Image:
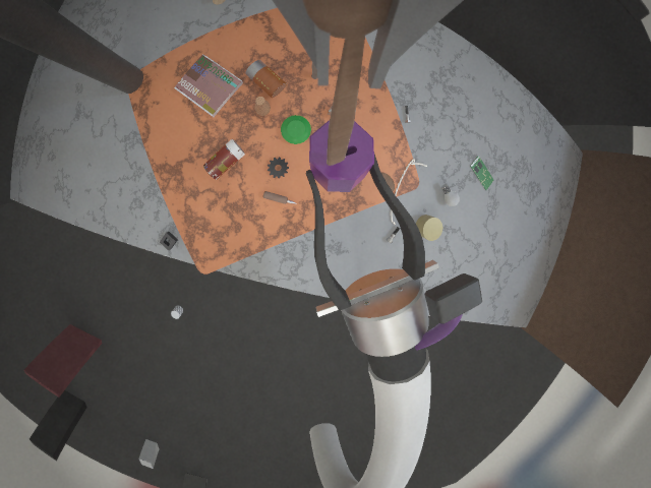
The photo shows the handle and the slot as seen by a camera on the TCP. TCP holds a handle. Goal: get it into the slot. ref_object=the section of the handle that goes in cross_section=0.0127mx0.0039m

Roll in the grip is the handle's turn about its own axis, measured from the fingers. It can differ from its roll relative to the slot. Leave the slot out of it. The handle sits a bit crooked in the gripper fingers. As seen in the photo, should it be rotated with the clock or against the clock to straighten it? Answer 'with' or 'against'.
with
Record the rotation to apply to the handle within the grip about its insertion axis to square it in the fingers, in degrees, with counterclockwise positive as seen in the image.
-24°
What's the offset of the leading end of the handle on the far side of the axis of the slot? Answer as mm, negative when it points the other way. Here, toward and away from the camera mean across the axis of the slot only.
-11
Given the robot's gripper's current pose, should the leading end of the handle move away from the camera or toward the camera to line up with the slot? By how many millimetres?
Away, 11 mm
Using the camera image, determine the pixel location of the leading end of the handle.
(335, 162)
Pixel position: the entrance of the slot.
(347, 151)
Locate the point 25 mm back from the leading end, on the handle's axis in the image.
(337, 149)
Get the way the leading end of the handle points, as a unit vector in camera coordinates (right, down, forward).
[0.01, 0.00, 1.00]
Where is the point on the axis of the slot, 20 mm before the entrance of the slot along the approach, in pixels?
(350, 140)
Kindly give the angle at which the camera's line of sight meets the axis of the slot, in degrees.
21°
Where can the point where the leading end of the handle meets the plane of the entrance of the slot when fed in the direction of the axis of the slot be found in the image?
(335, 163)
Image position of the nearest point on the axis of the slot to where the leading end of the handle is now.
(347, 150)
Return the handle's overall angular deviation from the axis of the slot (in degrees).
0°
